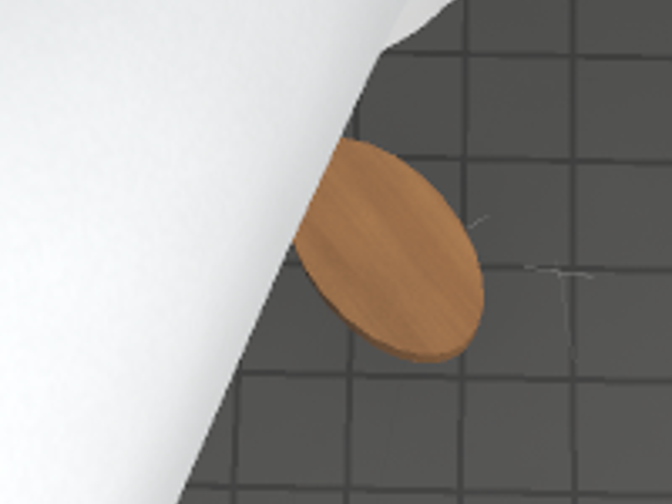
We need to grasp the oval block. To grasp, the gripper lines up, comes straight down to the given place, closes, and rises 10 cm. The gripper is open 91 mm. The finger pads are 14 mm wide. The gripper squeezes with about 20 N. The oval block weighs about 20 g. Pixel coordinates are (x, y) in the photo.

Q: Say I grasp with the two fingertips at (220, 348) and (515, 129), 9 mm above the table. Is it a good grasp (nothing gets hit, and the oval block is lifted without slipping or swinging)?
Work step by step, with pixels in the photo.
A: Way in: clear.
The fingers overlap it by 10 mm from their tips.
Width at the pads: 36 mm
Once gripped, the pads press on it head-on.
Weight: about 20 g
Center of mass: (383, 251), 5 mm horizontally from the middle of where it's gripped
The pads can hold that.
Answer: Yes.
